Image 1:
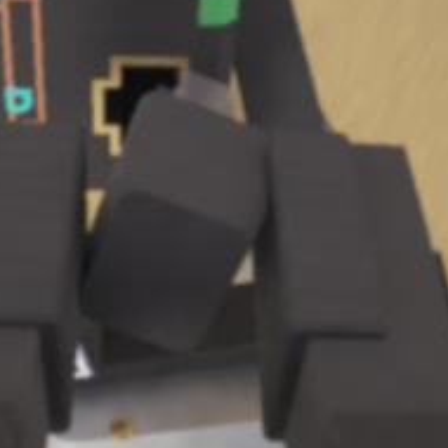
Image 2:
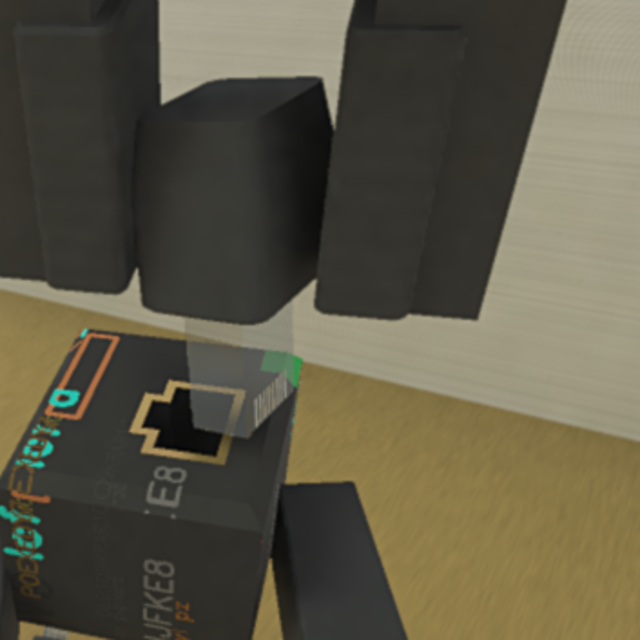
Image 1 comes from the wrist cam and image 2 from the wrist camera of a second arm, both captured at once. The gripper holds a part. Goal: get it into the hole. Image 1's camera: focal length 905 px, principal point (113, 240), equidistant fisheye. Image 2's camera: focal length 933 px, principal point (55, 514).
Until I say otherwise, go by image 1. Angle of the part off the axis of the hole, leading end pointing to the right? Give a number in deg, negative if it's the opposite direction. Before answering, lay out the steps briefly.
Leading end at (193, 117)
30 mm back along its center line: (165, 253)
If it were straight, that would be at (203, 281)
The difference has a component of 38.3 px to the left
At about 10.28 px/mm, that's 38.3 / 10.28 = 3.7 mm
Its rear end leans asin(3.7 / 30) = 7° that way, so its leading end points to the right
So: 7
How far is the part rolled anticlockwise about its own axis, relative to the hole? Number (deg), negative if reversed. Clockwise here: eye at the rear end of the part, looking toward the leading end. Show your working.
Across its leading end, its midline runs from (160, 104) to (226, 130)
Matched to the hole, that would run from (158, 114) to (228, 121)
So it's rolled about 18° clockwise
So: -18
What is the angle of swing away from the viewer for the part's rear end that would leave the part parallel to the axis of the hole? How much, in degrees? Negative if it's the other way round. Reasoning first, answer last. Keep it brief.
If it were straight, the part would be seen about 32° from end-on
It's seen about 26° from end-on
Its rear end leans 32 - 26 = 6° toward the viewer, so its leading end points away from the viewer
So: 6
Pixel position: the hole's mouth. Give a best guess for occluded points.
(148, 107)
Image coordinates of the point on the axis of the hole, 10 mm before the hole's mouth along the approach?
(148, 152)
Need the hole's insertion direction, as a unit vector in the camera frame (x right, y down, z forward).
[0.04, -0.64, 0.77]
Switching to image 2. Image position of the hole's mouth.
(195, 420)
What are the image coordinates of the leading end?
(244, 410)
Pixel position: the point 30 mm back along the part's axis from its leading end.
(232, 138)
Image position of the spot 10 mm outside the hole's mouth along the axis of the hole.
(198, 348)
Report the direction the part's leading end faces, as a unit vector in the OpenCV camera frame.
[0.15, 0.81, 0.56]
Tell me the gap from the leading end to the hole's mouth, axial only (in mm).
2.4 mm
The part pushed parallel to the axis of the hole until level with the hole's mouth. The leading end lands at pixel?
(243, 426)
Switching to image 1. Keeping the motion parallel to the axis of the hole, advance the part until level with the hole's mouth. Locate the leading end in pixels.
(193, 107)
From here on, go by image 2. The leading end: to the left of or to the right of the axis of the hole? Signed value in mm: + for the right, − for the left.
5.6
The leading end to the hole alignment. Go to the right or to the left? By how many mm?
Left, 5.6 mm
